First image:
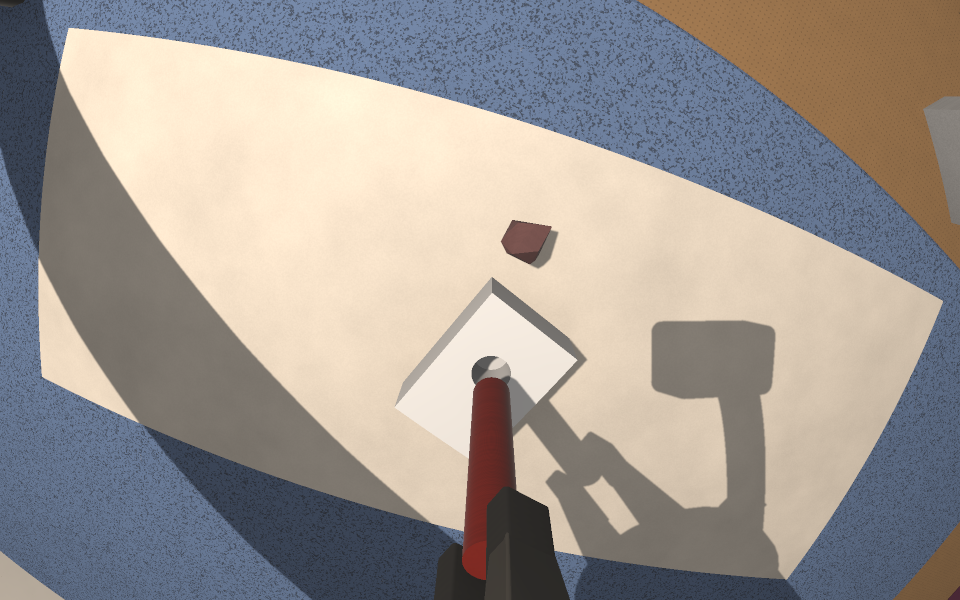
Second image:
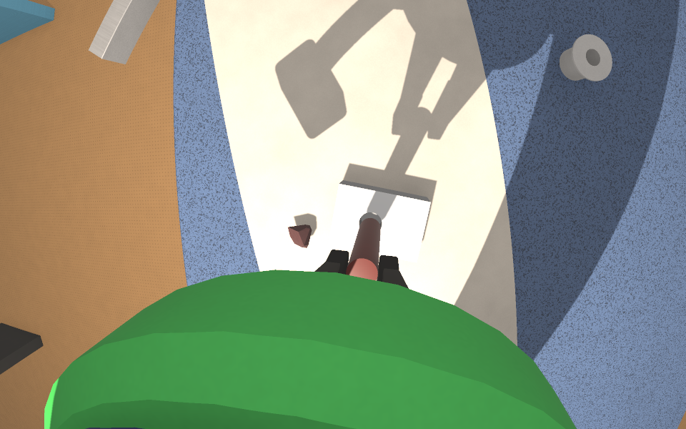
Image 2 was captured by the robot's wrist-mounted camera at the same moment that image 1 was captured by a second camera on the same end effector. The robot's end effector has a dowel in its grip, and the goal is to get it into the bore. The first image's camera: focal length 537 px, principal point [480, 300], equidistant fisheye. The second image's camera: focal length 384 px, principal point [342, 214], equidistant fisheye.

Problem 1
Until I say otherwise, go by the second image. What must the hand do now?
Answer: It's lined up and straight, so push it straight in.
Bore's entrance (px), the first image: [491, 374]
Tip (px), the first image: [491, 393]
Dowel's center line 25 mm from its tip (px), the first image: [491, 427]
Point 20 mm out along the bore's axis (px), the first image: [491, 396]
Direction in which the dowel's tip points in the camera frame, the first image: [0.02, -0.29, 0.96]
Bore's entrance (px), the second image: [370, 223]
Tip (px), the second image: [370, 228]
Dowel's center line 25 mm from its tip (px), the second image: [368, 237]
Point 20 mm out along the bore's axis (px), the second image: [369, 230]
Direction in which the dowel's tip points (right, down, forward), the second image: [0.11, -0.19, 0.98]
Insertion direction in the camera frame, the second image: [0.11, -0.19, 0.98]
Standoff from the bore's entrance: 16.3 mm
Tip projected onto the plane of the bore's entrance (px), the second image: [371, 223]
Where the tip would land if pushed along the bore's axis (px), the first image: [491, 375]
